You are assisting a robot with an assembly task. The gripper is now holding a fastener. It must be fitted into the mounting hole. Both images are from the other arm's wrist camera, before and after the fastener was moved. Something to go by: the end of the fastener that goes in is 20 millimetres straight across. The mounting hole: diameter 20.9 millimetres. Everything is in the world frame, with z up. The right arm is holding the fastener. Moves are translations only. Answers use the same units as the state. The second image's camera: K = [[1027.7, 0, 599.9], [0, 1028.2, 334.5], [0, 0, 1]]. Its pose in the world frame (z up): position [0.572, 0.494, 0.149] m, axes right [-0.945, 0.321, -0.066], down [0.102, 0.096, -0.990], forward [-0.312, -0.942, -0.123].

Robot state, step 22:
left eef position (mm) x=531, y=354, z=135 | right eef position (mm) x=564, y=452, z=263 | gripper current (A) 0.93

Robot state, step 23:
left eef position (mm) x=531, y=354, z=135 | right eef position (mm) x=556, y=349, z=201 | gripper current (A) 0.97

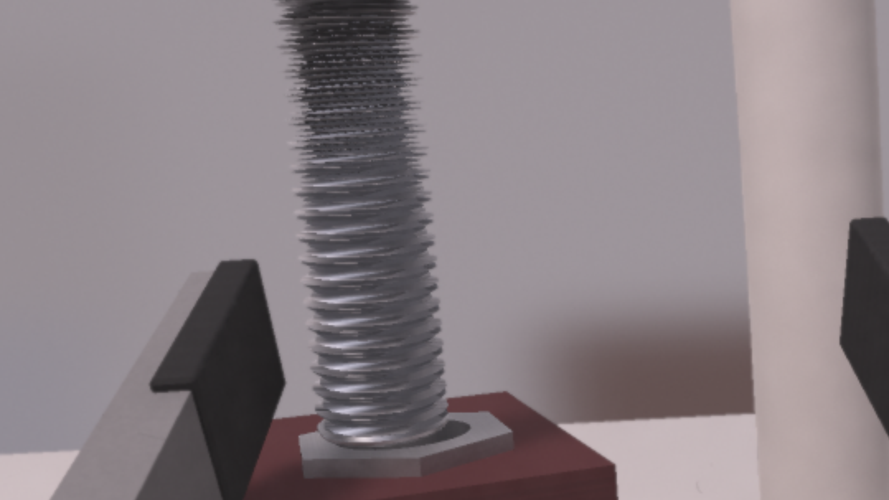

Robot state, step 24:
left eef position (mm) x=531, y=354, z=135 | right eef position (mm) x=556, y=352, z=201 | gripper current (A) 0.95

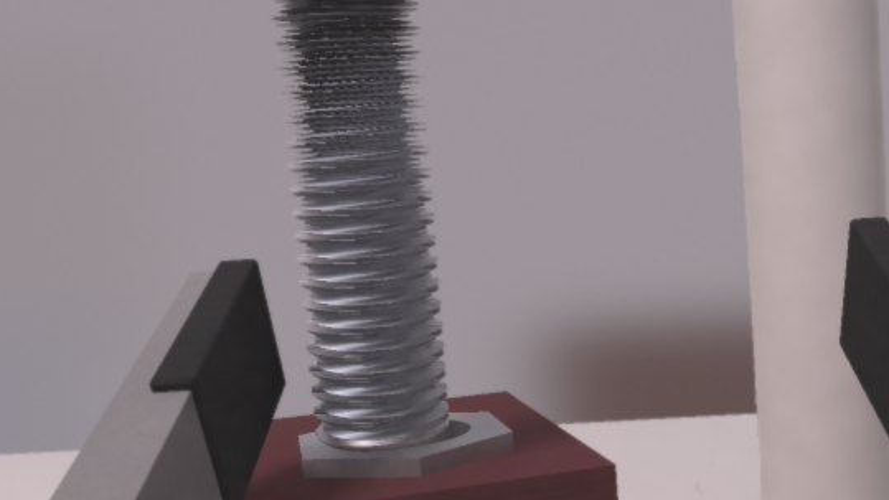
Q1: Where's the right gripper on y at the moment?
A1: 352 mm
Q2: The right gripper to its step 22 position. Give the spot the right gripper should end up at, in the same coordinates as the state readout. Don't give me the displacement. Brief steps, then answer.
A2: Now at x=556, y=352, z=201
Move by x=8, y=100, z=62
x: 556 + 8 = 564
y: 352 + 100 = 452
z: 201 + 62 = 263
Final answer: x=564, y=452, z=263
